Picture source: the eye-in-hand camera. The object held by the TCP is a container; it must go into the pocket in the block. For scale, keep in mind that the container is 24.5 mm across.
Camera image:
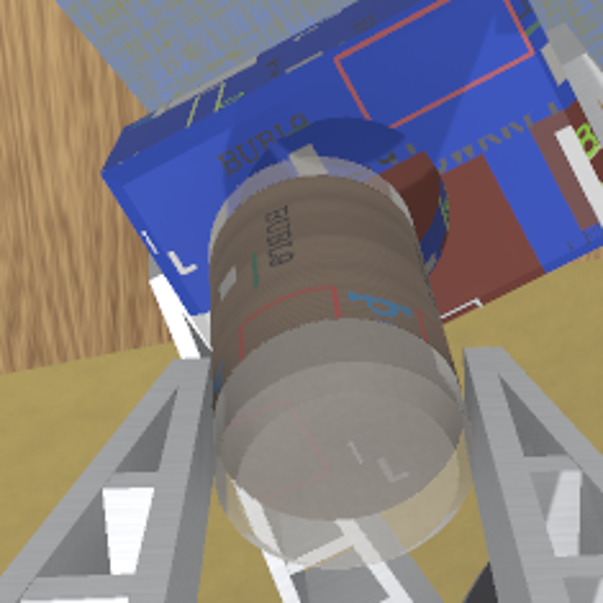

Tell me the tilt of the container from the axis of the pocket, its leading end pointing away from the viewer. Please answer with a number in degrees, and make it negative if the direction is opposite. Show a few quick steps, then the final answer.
Leading end at (311, 240)
30 mm back along its center line: (334, 388)
If it were straight, that would be at (311, 343)
The difference has a component of 48.4 px away from the viewer
At about 9.08 px/mm, that's 48.4 / 9.08 = 5.3 mm
Its rear end leans asin(5.3 / 30) = 10° that way, so its leading end points toward the viewer
Answer: -10
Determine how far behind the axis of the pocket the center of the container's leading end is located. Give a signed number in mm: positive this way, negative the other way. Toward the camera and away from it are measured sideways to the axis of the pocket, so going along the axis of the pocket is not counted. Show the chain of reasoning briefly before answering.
Leading end at (311, 240), pocket at (344, 219)
Gap along the axis ≈ 5.4 mm
Pushed straight in, it lands at (311, 225)
Its miss has a component of 5.4 px away from the viewer
Scale that way ≈ 7.63 px/mm
Offset = 5.4 / 7.63 = 0.7 mm
Answer: 0.7
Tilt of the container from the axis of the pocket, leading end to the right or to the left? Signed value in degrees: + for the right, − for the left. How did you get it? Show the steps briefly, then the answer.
Leading end at (311, 240)
30 mm back along its center line: (334, 388)
If it were straight, that would be at (311, 343)
The difference has a component of 21.5 px to the right
At about 9.98 px/mm, that's 21.5 / 9.98 = 2.2 mm
Its rear end leans asin(2.2 / 30) = 4° that way, so its leading end points to the left
Answer: -4
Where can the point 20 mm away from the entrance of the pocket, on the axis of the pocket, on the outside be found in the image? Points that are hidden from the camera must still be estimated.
(348, 278)
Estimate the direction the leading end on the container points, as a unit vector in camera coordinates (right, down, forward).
[-0.10, -0.49, 0.86]
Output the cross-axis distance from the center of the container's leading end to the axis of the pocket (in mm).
4.1 mm
